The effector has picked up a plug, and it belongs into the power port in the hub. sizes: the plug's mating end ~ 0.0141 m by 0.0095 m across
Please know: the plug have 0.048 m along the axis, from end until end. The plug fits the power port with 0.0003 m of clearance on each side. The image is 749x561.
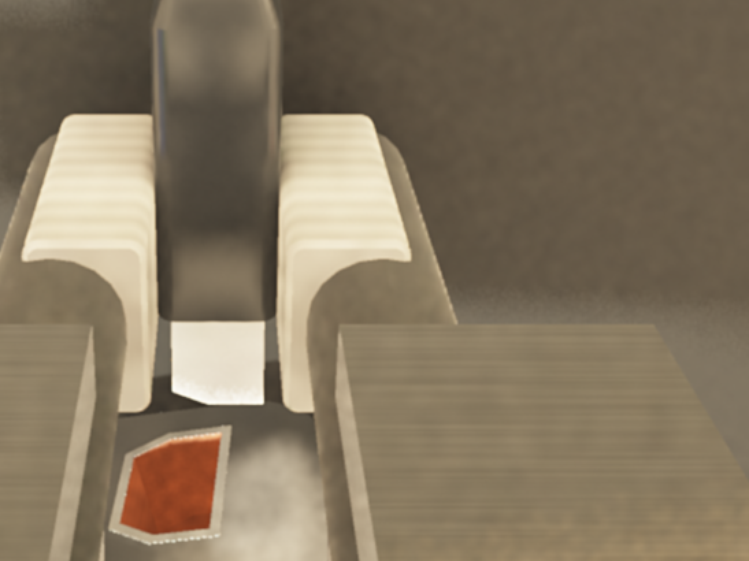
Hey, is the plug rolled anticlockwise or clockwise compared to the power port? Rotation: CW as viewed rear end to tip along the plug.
anticlockwise
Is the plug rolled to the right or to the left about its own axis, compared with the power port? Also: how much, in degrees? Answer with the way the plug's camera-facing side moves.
4.8° right
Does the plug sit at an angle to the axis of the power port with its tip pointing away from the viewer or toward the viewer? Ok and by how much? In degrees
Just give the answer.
2.6° away
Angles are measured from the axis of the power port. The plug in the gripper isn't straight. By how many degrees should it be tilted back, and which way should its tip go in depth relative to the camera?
2.6°, tip toward the camera
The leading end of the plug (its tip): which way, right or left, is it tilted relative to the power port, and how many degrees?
Left, 12.5°
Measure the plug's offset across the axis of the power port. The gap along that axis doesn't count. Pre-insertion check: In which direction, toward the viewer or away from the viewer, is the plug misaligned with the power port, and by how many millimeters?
Away from the viewer, 5 mm
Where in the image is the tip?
(217, 364)
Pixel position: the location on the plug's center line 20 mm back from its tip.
(217, 204)
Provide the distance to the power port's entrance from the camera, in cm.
13.1 cm
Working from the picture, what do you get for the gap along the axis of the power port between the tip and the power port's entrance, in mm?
9
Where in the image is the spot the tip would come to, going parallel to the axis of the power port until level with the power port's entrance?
(236, 431)
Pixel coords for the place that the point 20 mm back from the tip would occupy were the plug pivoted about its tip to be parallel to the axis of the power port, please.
(174, 208)
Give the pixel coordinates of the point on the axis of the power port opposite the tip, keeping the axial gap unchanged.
(150, 415)
